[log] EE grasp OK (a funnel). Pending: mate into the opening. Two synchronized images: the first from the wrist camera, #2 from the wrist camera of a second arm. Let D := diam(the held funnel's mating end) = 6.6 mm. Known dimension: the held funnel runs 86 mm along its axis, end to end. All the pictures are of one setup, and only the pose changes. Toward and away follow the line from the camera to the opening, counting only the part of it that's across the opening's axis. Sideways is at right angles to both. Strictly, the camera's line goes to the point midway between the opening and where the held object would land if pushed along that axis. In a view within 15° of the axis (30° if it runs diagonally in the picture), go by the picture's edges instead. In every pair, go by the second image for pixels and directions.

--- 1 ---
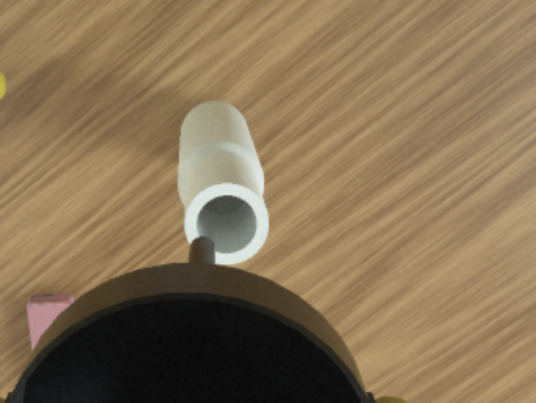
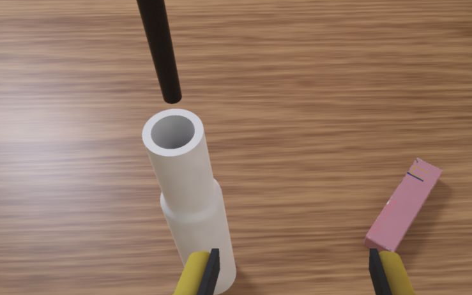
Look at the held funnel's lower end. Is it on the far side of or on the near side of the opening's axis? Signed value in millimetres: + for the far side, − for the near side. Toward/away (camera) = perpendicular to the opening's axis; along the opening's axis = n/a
-5
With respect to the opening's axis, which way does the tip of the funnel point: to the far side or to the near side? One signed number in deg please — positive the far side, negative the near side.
1
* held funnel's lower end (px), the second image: [172, 96]
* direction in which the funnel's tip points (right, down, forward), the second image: [-0.04, 0.53, 0.85]

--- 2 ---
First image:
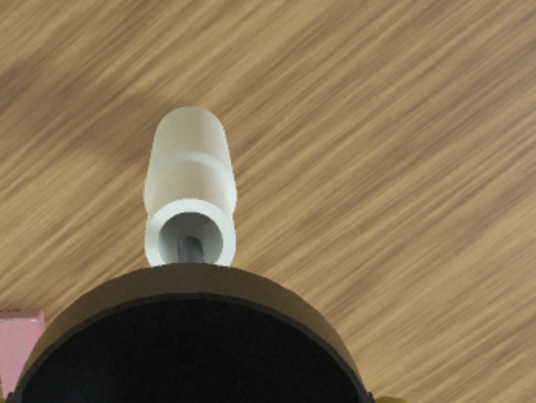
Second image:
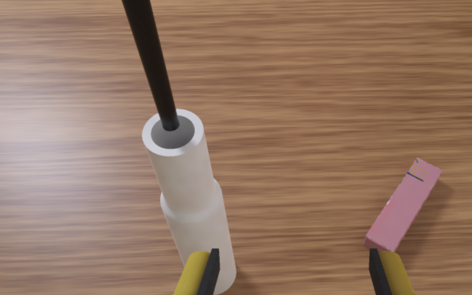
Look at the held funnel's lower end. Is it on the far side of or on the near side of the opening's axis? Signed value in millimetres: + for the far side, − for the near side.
0
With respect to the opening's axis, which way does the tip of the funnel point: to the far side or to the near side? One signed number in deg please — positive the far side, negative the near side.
0
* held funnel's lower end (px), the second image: [171, 124]
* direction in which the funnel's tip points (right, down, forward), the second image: [-0.02, 0.55, 0.84]

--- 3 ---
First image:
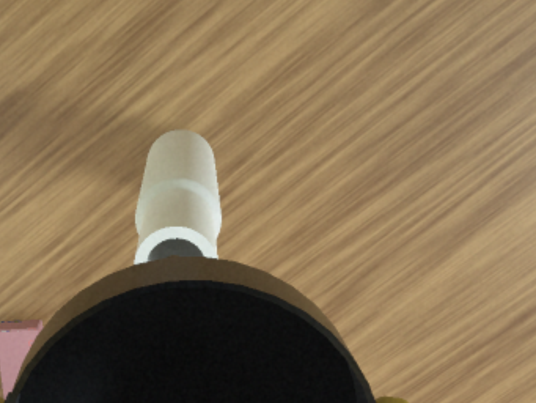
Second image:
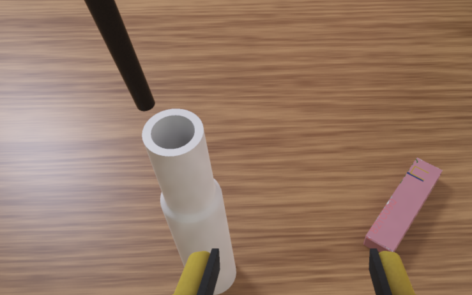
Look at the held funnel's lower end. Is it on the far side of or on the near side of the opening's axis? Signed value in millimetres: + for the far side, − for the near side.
-4
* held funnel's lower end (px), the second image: [145, 104]
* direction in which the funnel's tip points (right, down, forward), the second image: [0.05, 0.53, 0.85]
